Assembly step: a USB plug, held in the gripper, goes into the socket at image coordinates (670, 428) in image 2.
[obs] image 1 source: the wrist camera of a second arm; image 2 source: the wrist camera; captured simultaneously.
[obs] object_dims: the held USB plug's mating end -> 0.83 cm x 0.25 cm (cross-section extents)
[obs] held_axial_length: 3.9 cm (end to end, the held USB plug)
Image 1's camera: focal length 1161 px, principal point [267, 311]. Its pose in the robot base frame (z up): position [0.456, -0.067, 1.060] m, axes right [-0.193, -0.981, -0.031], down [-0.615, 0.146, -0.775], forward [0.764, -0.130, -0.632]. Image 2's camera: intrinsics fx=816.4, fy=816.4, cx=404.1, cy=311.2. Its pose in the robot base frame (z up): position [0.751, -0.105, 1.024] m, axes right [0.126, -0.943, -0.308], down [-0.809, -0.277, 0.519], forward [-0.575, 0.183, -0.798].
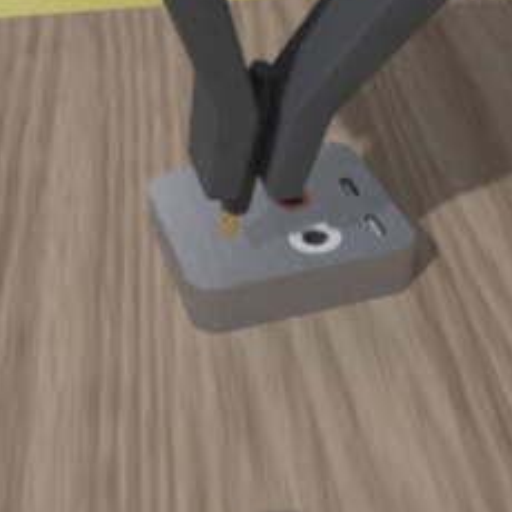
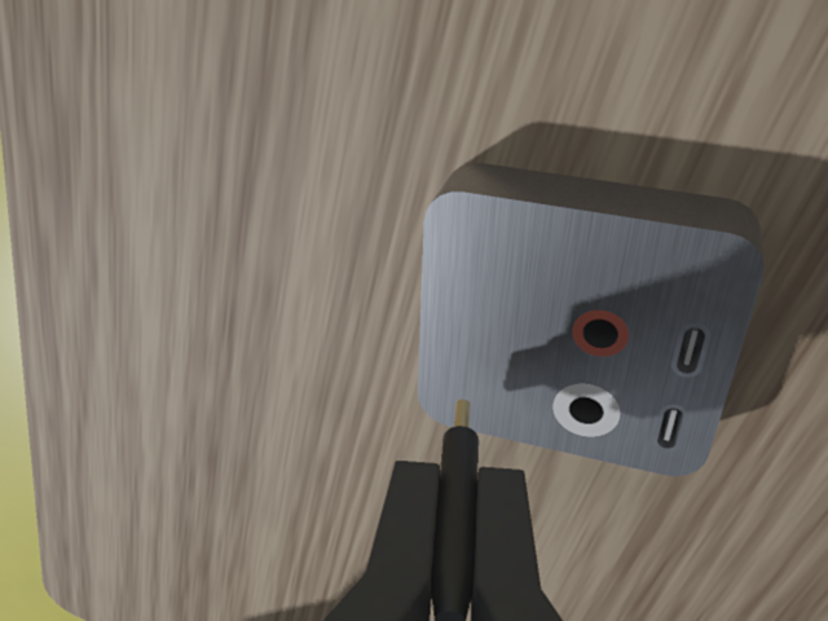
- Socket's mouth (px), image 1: [375, 224]
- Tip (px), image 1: [226, 227]
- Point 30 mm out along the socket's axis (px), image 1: [379, 106]
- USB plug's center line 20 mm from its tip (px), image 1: [244, 150]
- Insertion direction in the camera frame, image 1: [0.03, 0.77, 0.63]
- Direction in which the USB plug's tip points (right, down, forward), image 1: [-0.21, 0.73, 0.65]
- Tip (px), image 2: [462, 414]
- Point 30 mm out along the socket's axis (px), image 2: [659, 563]
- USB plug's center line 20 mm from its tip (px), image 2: [456, 510]
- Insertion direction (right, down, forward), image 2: [0.31, -0.52, 0.80]
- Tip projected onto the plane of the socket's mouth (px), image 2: [473, 387]
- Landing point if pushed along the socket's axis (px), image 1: [227, 257]

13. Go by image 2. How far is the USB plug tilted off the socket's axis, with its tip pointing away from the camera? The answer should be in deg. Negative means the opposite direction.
-6.1

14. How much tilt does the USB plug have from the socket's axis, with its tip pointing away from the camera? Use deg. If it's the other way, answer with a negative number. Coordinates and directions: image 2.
-6.1

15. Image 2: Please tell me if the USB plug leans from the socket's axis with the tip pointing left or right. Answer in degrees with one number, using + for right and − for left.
-12.6

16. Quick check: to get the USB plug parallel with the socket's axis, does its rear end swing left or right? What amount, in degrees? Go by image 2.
12.6 degrees left

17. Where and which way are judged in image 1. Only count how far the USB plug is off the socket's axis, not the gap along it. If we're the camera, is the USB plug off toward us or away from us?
toward us

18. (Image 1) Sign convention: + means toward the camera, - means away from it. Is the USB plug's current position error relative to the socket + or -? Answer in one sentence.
The error is +.
